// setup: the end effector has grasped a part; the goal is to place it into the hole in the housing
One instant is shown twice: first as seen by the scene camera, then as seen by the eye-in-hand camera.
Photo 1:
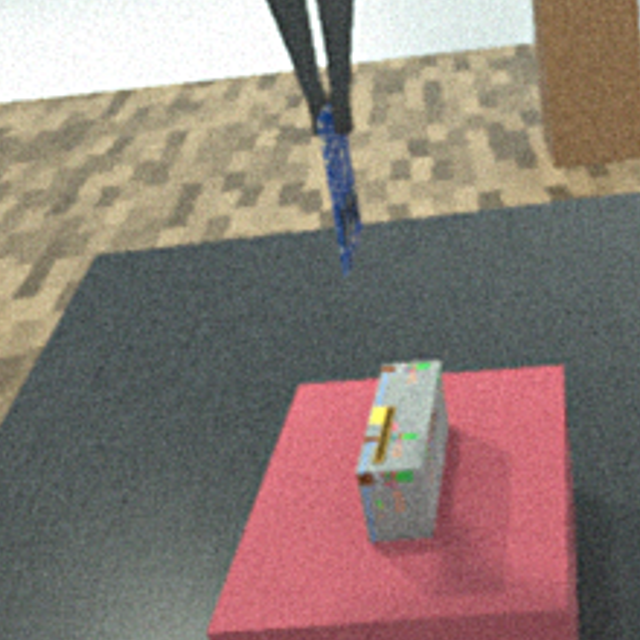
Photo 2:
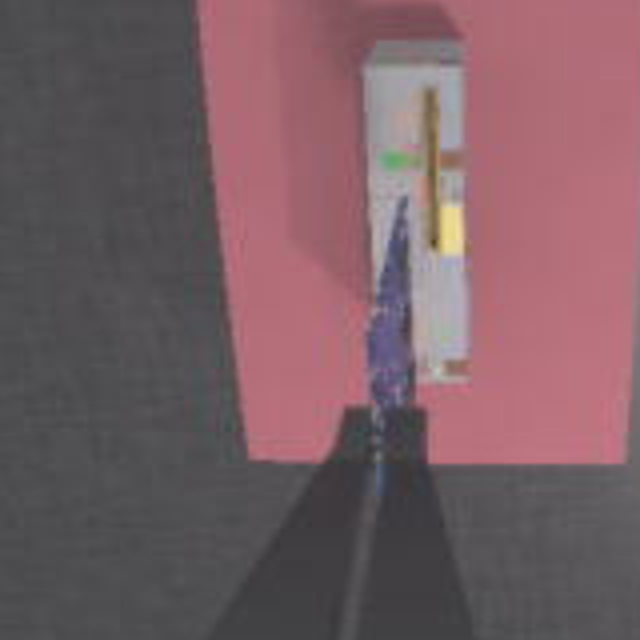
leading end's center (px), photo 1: (354, 254)
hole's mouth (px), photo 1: (384, 432)
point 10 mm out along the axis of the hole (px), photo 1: (381, 411)
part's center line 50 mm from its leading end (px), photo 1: (332, 128)
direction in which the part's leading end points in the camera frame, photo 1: [0.08, 0.85, 0.52]
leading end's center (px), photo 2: (408, 297)
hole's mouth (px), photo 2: (432, 172)
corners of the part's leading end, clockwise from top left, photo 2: (400, 198), (408, 198), (416, 388), (409, 387)
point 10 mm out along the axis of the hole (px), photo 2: (429, 184)
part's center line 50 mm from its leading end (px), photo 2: (384, 425)
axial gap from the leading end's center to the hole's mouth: 80.0 mm
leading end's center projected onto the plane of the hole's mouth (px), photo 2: (432, 172)
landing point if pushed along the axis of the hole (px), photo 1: (384, 432)
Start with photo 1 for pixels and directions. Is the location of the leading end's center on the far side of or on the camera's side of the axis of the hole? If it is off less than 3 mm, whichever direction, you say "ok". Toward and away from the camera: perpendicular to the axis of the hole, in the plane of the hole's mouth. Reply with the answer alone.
ok
